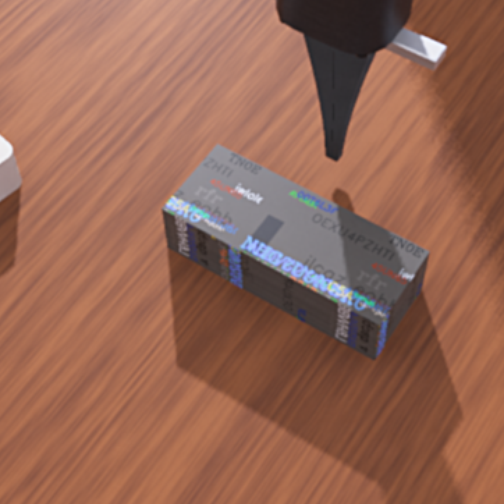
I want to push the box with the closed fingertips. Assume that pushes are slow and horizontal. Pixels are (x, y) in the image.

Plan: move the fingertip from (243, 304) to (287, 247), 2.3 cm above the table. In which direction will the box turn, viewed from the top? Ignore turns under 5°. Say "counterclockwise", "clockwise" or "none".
none
